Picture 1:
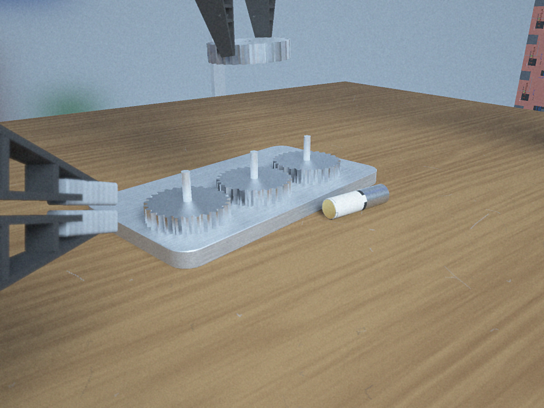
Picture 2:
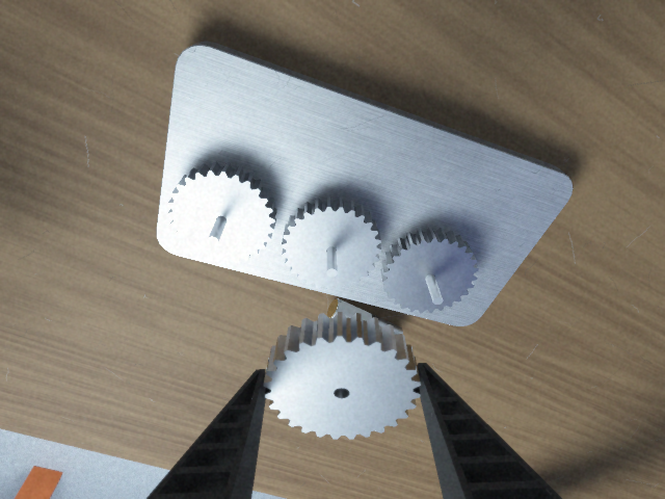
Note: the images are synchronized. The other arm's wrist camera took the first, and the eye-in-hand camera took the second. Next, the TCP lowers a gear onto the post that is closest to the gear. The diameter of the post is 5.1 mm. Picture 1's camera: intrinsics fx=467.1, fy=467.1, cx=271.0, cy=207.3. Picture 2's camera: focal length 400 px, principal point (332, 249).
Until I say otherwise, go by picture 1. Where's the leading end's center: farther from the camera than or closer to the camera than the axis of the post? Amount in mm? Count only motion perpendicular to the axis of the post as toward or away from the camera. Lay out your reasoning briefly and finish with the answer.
Picture 1: leading end at (249, 59), post at (253, 151)
Picture 2: leading end at (341, 367), post at (331, 272)
Let g be the gap along the axis, d the offset away from picture 1's camera, and s the offset to the right in picture 1
s ≈ -1.7 mm
In picture 1 it looks 57.5 mm out along the axis: 0.96 g + 0.27 d = 57.5
In picture 2 it looks 2.8 mm across the axis (right is positive): 0.9 d + 0.43 s = 2.8
Solving: g = 58.8 mm, d = 3.9 mm
Final answer: Farther, 3.9 mm
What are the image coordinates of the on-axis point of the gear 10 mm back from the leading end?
(248, 42)
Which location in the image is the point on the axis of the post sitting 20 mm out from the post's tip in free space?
(253, 121)
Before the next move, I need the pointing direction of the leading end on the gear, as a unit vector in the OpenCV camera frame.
[0.05, 0.91, 0.41]
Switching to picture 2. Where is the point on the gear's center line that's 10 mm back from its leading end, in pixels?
(341, 390)
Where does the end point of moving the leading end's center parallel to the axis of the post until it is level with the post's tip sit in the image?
(337, 267)
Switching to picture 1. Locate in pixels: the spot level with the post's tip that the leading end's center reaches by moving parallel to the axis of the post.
(251, 150)
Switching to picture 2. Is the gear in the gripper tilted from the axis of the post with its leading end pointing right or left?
Right
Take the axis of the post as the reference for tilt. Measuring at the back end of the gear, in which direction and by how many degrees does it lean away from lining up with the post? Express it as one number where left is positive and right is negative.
+2°
